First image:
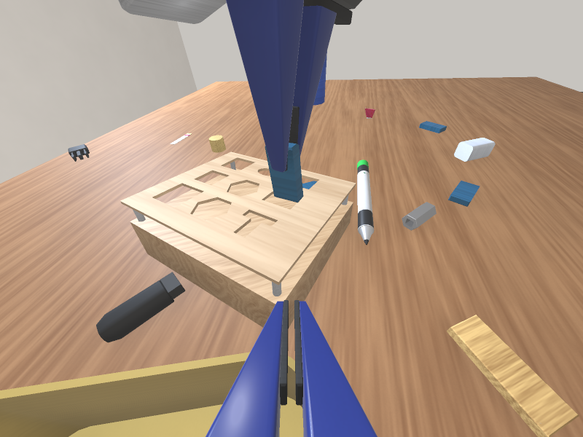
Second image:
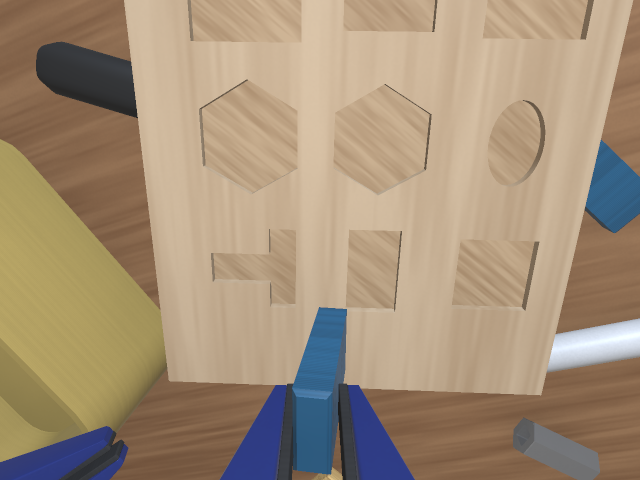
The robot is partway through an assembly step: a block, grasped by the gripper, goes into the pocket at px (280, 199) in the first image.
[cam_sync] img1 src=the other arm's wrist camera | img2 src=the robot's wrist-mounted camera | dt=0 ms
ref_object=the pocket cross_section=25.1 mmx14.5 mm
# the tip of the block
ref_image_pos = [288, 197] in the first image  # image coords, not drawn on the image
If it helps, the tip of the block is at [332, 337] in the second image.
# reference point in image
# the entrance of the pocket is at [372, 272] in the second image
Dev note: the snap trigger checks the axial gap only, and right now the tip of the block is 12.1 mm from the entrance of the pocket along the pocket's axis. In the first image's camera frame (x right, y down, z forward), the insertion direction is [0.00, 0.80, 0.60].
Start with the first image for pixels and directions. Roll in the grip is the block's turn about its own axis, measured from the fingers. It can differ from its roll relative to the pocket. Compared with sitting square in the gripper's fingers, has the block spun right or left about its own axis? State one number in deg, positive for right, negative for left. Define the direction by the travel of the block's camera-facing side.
0
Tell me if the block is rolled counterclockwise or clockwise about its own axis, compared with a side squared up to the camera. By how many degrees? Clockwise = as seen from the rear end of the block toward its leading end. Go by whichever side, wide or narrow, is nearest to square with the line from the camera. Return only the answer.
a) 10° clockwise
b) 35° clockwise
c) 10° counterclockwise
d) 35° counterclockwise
b
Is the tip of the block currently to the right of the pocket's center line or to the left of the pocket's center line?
Right
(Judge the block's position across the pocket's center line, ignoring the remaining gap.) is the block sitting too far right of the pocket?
yes
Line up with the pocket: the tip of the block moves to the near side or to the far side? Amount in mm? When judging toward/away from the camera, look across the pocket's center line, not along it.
16.8 mm to the far side
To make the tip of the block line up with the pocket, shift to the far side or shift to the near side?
Far side
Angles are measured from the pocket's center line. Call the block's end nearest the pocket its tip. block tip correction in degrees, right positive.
-6
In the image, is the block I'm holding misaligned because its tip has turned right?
Yes
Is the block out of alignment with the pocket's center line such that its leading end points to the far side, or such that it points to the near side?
Far side
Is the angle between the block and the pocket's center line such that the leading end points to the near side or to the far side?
Far side
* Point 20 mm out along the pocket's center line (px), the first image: [280, 175]
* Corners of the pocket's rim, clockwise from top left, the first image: [261, 199], [272, 191], [300, 200], [290, 209]
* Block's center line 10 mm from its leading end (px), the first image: [287, 184]
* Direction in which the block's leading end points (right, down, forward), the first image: [0.11, 0.75, 0.65]
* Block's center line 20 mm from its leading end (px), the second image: [322, 382]
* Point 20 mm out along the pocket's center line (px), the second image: [381, 306]
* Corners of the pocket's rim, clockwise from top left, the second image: [349, 229], [402, 231], [394, 312], [345, 311]
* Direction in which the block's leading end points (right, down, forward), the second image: [0.14, -0.25, 0.96]
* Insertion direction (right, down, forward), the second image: [0.03, -0.31, 0.95]
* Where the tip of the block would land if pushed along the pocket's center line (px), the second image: [332, 314]
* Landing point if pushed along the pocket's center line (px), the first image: [289, 212]
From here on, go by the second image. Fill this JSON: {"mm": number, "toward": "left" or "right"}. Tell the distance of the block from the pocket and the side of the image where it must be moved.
{"mm": 12.8, "toward": "right"}
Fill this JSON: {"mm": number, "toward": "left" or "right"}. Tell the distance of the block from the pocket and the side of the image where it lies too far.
{"mm": 12.8, "toward": "left"}
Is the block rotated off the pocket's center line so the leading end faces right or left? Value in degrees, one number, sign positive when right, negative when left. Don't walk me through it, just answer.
6
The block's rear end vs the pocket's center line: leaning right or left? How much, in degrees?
6° left
